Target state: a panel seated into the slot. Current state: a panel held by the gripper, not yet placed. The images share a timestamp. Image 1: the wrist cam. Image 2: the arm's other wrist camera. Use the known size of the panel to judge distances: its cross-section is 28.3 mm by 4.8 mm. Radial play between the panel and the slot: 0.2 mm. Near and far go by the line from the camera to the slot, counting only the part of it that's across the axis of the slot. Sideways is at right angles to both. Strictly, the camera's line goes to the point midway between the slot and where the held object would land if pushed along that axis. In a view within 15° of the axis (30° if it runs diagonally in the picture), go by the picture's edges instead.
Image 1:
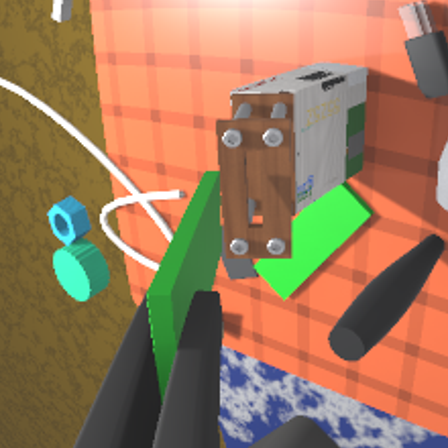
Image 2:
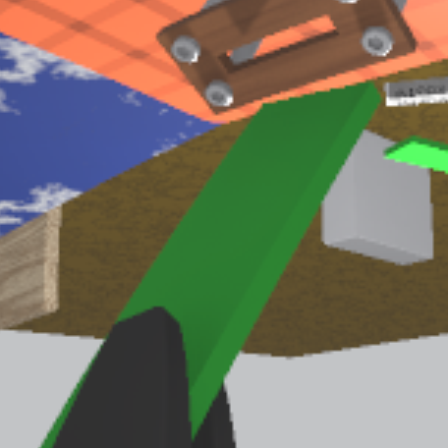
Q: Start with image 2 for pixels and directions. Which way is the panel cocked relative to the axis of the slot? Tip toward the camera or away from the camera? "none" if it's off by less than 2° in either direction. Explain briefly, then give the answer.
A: If it were straight, the panel would be seen about 41° from end-on
It's seen about 45° from end-on
Its rear end leans 45 - 41 = 4° away from the camera, so its tip points toward the camera
Answer: toward

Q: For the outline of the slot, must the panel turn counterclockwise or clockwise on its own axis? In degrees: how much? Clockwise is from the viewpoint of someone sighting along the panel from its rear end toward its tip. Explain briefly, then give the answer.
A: Across its tip, its midline runs from (315, 91) to (325, 109)
Matched to the slot, that would run from (314, 91) to (325, 109)
So it's rolled about 2° clockwise
Answer: counterclockwise, 2°

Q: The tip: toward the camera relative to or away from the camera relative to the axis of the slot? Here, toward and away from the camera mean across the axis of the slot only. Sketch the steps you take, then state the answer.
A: Image 2: tip at (320, 100), slot at (275, 45)
Image 1: tip at (214, 210), slot at (253, 190)
Let g be the gap along the axis, d the offset away from image 2's camera, and s the offset to the right in image 2
s ≈ 13.7 mm
In image 2 it looks 5.8 mm out along the axis: 0.63 g + 0.77 d - 0.05 s = 5.8
In image 1 it looks 9.7 mm out along the axis: 0.4 g - 0.56 d + 0.73 s = 9.7
Solving: g = 5.1 mm, d = 4.2 mm
Answer: away
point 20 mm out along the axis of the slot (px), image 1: (247, 215)
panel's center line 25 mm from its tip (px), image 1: (204, 237)
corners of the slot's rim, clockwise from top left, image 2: (216, 56), (327, 15), (339, 35), (229, 73)
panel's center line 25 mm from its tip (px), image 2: (269, 178)
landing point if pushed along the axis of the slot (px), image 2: (326, 86)
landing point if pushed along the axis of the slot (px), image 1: (216, 204)

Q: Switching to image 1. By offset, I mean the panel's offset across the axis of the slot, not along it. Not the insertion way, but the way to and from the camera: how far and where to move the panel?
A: 9.1 mm closer to the camera

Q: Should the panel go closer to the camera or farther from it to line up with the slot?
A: Closer
